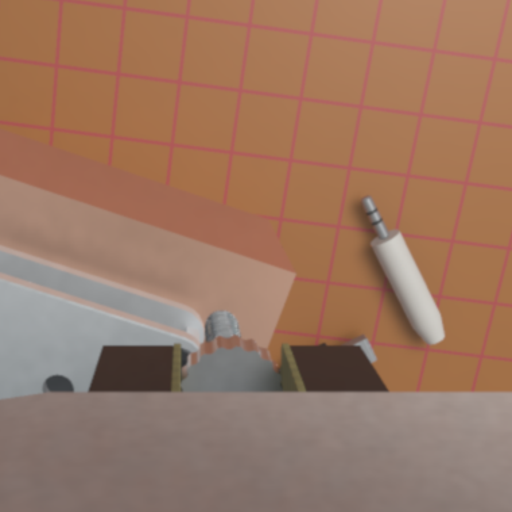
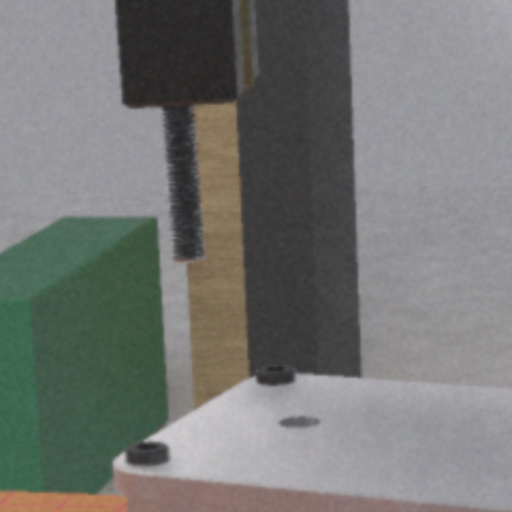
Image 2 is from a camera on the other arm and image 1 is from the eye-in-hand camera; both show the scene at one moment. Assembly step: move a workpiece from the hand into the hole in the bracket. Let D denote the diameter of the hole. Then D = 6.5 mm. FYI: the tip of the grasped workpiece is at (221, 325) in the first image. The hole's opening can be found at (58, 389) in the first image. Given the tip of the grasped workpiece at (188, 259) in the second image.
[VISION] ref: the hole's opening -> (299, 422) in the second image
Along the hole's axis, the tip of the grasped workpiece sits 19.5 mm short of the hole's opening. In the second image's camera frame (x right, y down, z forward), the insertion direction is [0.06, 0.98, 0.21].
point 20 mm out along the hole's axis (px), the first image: (40, 433)
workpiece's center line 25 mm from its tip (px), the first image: (229, 378)
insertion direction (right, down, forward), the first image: [0.00, -0.30, 0.95]
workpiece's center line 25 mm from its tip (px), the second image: (178, 112)
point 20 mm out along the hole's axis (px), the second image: (294, 294)
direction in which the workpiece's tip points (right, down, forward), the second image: [0.07, 0.98, 0.20]
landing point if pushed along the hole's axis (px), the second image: (194, 370)
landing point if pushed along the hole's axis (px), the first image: (217, 294)
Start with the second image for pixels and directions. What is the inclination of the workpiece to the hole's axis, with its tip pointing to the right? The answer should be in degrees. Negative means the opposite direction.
+0.9
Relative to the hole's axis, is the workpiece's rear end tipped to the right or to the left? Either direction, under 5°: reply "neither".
neither
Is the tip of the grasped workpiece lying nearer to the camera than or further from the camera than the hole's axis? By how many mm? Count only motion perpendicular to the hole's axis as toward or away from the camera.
further, 34.9 mm
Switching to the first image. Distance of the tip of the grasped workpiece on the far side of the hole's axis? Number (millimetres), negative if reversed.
-26.5
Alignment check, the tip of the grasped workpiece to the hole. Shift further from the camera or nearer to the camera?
further
